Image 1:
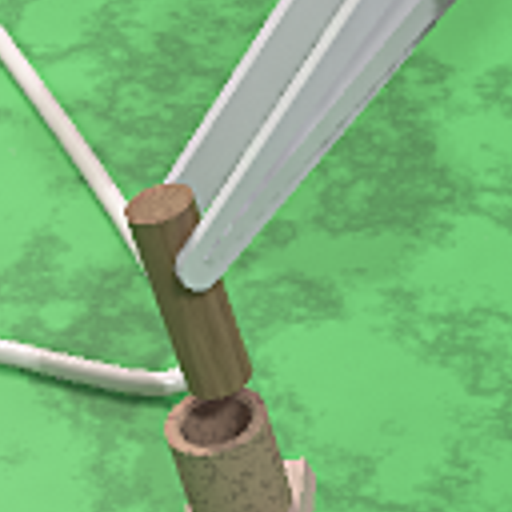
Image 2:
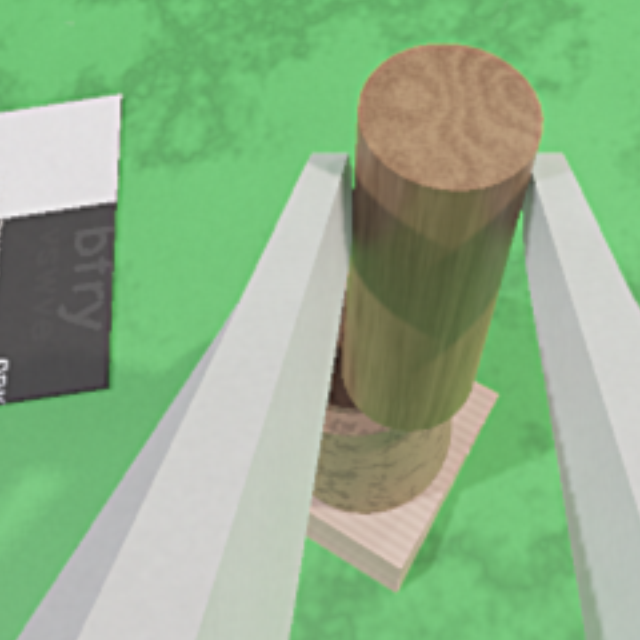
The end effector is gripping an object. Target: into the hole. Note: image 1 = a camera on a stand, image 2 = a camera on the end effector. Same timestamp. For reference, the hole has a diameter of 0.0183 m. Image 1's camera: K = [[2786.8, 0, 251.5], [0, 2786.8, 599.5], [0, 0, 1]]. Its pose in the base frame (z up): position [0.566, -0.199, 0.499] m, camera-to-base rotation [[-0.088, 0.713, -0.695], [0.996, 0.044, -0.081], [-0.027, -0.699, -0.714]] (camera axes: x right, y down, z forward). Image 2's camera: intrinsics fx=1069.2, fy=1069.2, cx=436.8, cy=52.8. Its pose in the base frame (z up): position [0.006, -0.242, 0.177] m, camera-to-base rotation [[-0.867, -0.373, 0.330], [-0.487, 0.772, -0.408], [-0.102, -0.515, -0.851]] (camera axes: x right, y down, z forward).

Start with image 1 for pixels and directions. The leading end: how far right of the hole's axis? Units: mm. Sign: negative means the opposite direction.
4
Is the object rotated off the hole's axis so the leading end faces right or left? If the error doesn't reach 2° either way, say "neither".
neither
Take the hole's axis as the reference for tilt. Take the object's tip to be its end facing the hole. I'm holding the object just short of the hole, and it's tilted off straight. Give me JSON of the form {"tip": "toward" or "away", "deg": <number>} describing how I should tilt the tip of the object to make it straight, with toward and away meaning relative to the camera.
{"tip": "away", "deg": 5}
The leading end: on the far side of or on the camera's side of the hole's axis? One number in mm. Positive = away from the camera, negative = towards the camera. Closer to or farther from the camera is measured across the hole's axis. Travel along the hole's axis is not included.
8
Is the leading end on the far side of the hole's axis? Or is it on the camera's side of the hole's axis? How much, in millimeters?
8 mm to the far side
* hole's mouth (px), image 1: (214, 418)
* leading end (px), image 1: (219, 378)
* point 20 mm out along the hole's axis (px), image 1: (195, 358)
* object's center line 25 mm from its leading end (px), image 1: (191, 297)
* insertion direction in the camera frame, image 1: [0.23, 0.69, 0.68]
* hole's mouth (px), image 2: (358, 340)
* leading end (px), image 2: (409, 365)
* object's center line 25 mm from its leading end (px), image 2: (425, 266)
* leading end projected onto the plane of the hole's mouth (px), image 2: (409, 383)
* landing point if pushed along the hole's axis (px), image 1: (224, 393)
